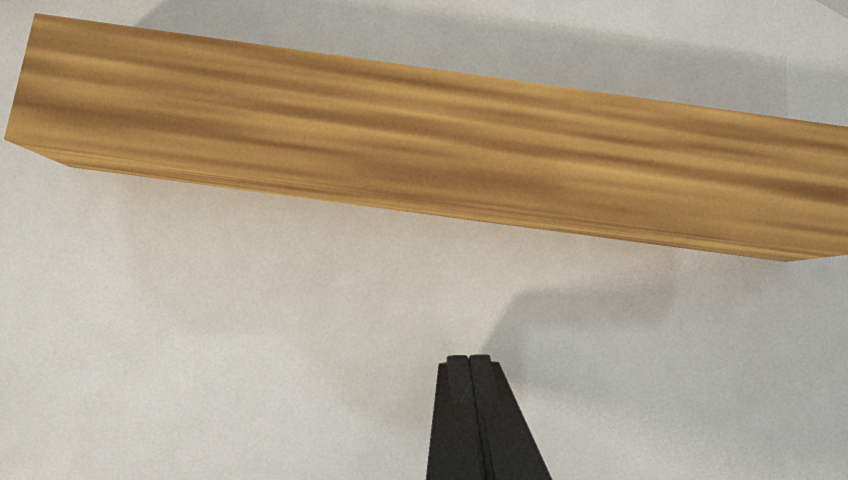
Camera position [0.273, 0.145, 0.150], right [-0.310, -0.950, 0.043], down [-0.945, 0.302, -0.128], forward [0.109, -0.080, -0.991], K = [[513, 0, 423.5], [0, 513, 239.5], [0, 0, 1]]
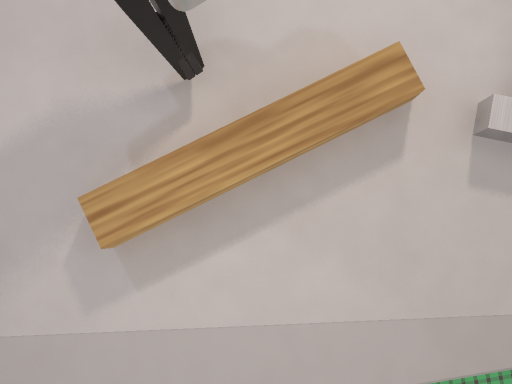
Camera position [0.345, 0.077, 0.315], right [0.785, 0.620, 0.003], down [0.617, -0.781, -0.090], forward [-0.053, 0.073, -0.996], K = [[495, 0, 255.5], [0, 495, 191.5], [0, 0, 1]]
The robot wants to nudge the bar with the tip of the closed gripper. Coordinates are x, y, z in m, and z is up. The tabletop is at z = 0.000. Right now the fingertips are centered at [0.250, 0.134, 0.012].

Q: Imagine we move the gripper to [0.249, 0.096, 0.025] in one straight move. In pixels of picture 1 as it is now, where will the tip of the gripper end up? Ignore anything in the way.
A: [624, 337]

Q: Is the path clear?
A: Yes.

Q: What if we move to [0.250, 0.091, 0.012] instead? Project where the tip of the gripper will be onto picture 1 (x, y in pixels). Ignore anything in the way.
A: [617, 325]

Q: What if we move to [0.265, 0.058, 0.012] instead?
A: [709, 237]

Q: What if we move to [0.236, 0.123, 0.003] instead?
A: [515, 407]
